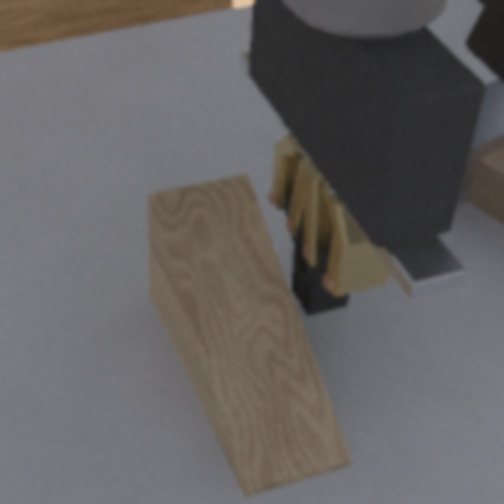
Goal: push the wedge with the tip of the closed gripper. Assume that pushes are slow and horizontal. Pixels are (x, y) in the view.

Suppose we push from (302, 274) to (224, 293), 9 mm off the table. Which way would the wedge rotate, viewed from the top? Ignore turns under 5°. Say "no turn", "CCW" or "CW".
CCW
